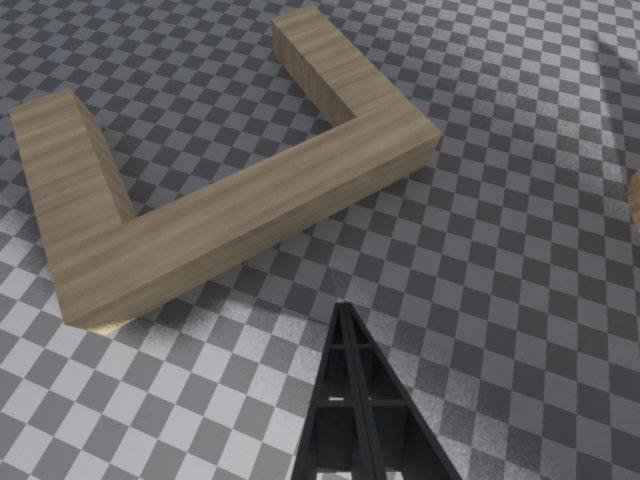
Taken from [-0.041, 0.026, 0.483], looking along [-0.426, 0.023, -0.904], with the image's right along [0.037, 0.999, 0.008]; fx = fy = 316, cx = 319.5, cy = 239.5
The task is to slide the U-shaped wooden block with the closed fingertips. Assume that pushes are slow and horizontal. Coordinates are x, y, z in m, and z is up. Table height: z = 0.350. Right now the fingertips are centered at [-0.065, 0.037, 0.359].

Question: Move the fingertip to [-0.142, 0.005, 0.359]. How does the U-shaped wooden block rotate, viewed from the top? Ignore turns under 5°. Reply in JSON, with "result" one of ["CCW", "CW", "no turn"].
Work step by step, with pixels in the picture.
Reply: The push goes from [342, 320] to [266, 161].
In the picture, it goes mostly up.
The center of mass is at [240, 157].
The push's line passes right of the center of mass.
Pushing up, right of the center of mass, turns it counterclockwise.
Answer: {"result": "CCW"}

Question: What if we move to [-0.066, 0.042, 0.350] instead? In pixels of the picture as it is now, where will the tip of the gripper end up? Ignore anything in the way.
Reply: [353, 320]

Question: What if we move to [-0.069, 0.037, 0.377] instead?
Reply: [345, 297]
